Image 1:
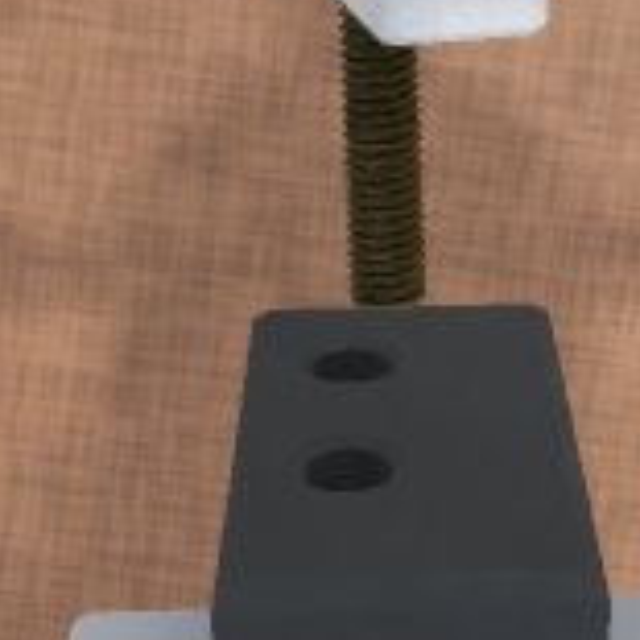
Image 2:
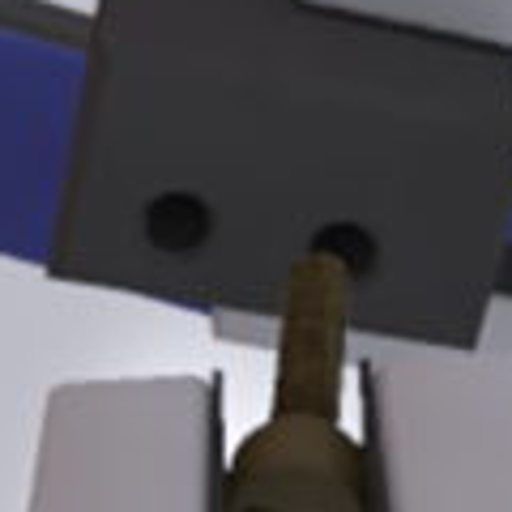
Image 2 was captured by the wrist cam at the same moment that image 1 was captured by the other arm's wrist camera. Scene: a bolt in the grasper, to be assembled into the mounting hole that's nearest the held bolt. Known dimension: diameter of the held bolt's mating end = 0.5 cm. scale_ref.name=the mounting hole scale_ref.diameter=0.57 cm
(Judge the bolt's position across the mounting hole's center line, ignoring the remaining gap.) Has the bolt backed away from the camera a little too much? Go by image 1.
Yes

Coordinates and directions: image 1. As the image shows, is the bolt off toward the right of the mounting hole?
Yes

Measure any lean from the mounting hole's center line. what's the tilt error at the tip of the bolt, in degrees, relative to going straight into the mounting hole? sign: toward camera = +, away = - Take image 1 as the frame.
+5°

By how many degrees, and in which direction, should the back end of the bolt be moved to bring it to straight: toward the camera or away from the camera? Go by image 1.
5°, toward the camera
